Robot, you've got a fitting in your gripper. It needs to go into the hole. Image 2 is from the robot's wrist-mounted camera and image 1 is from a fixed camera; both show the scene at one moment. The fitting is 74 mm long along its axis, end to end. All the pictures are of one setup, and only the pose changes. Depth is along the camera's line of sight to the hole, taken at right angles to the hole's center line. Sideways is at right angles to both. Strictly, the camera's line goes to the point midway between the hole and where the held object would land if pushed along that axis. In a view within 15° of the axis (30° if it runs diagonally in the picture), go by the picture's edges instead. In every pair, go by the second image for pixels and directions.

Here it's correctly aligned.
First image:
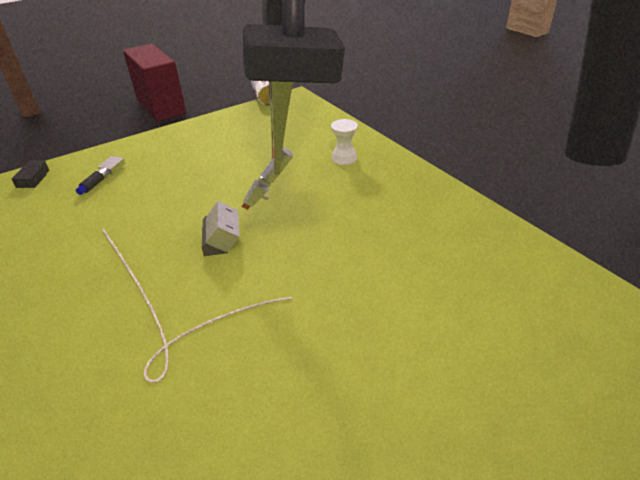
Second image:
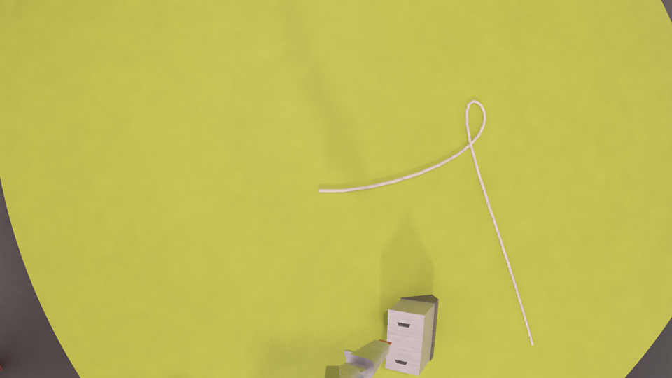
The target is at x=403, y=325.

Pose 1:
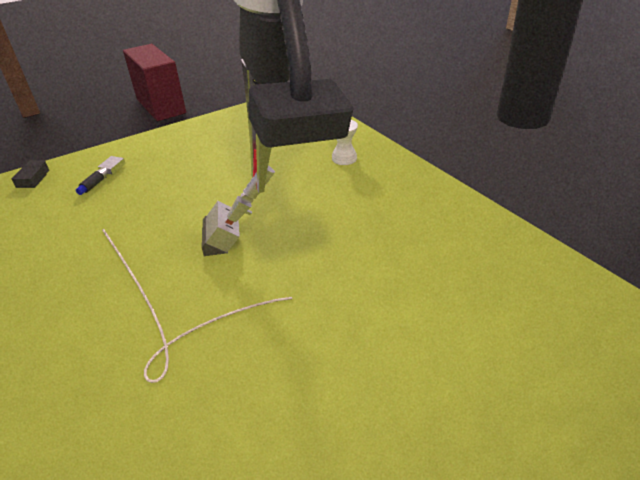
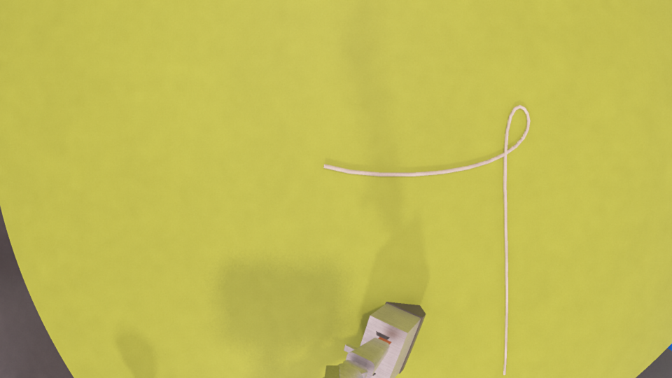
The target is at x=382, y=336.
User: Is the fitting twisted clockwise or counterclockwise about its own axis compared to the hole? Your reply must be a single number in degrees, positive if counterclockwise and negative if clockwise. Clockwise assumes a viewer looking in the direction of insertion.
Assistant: 3
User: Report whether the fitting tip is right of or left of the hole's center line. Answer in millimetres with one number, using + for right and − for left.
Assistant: 3.2
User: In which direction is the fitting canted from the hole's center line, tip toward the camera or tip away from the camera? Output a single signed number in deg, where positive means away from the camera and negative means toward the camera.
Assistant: 0
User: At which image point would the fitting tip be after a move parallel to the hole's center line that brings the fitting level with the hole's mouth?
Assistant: x=387, y=338

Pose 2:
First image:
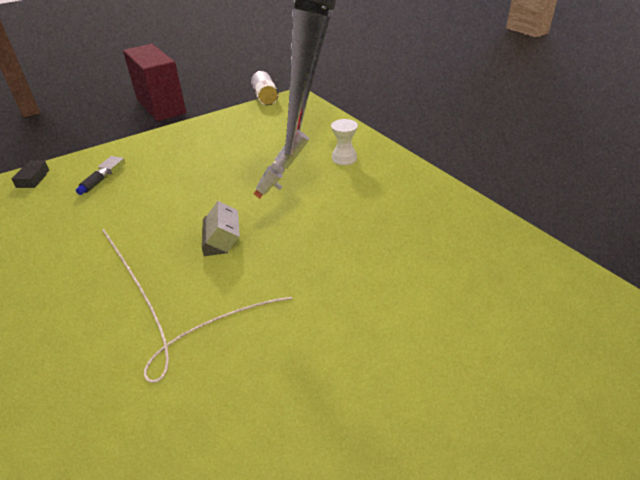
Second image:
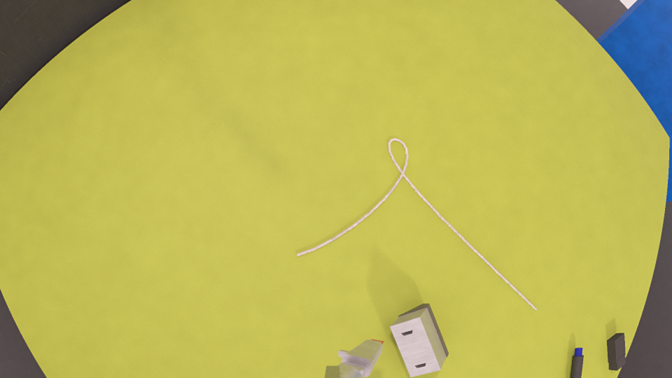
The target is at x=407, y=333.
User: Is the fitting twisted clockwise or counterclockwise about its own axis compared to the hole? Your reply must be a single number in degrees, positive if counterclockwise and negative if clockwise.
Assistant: -26
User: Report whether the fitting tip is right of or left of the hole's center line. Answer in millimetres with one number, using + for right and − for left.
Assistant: -3.1
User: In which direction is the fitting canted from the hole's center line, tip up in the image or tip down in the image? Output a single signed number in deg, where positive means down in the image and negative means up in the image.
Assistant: -2
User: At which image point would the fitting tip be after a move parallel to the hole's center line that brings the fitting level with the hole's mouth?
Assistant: x=404, y=313

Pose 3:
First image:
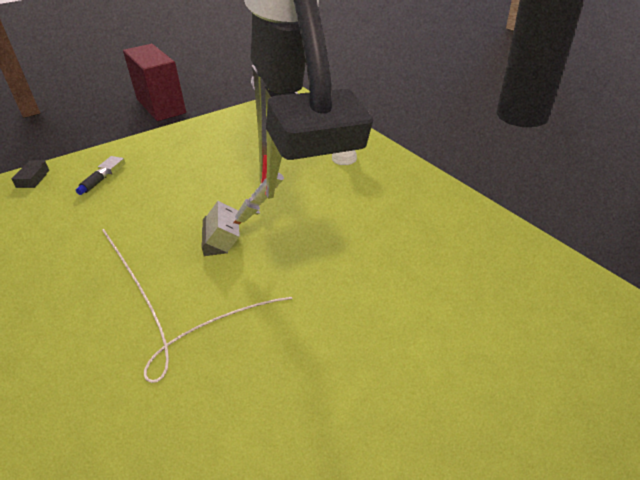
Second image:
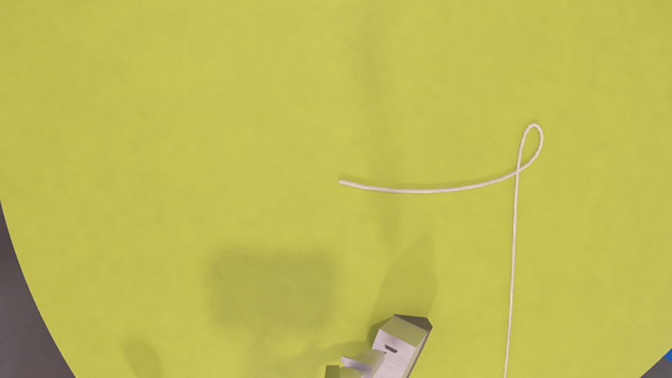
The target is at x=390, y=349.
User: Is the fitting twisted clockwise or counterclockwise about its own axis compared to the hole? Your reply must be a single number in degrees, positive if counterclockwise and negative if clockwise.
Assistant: 15
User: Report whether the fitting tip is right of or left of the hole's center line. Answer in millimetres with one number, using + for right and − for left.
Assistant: -3.1
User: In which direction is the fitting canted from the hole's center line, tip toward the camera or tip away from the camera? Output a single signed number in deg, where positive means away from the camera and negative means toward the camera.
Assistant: 8
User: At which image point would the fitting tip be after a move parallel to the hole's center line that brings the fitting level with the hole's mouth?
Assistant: x=385, y=347
